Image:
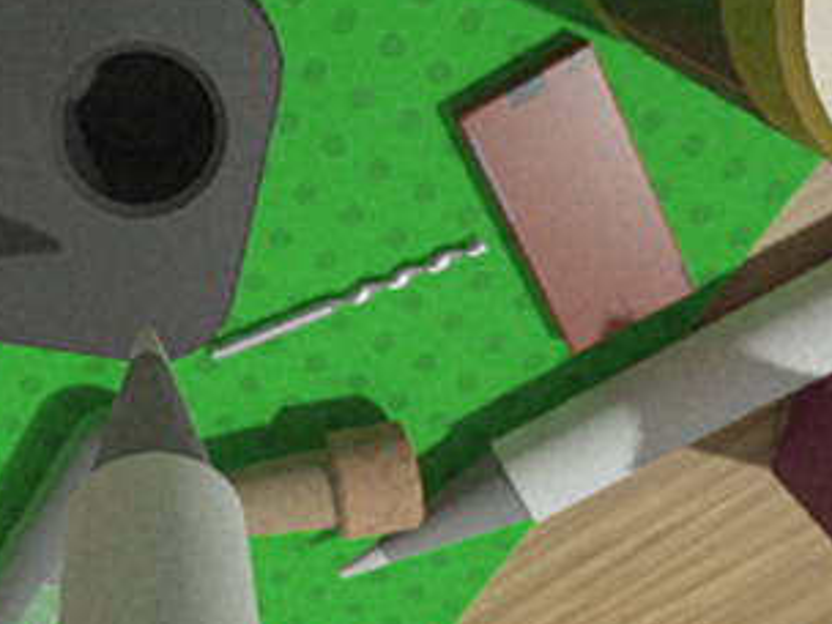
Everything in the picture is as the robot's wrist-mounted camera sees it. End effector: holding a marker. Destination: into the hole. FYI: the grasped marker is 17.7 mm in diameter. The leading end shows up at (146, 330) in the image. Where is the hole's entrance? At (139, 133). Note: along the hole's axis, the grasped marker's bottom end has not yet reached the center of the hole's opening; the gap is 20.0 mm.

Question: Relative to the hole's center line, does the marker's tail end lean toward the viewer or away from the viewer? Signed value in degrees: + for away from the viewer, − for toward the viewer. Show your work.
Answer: If it were straight, the marker would be seen about 25° from end-on
It's seen about 29° from end-on
Its tail end leans 29 - 25 = 4° away from the viewer, so its leading end points toward the viewer
So: +4
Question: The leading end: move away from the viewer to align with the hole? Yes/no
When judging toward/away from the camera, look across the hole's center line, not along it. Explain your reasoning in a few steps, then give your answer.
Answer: Leading end at (146, 330), hole at (139, 133)
Gap along the axis ≈ 20.0 mm
Pushed straight in, it lands at (144, 270)
Its miss has a component of 137.0 px away from the viewer
Scale that way ≈ 7.14 px/mm
Offset = 137.0 / 7.14 = 19.2 mm
So: no
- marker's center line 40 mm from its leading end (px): (154, 533)
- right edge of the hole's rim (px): (217, 130)
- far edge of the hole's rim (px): (142, 208)
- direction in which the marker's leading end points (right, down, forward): [-0.02, -0.57, 0.82]
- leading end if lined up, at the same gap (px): (141, 180)
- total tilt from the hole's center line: 5°
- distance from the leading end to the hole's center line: 19.2 mm
